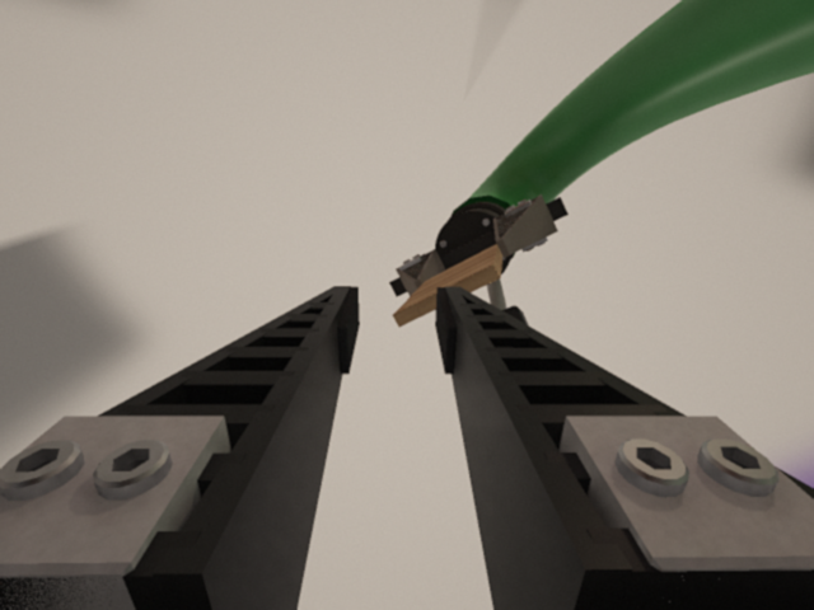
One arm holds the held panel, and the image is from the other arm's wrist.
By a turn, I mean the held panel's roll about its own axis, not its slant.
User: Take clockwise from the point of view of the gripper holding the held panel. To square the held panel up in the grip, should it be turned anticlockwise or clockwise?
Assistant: anticlockwise

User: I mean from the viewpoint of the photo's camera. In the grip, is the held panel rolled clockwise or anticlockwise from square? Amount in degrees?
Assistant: anticlockwise, 2°

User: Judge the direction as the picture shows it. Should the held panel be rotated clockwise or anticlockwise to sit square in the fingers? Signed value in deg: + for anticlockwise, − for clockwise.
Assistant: -2
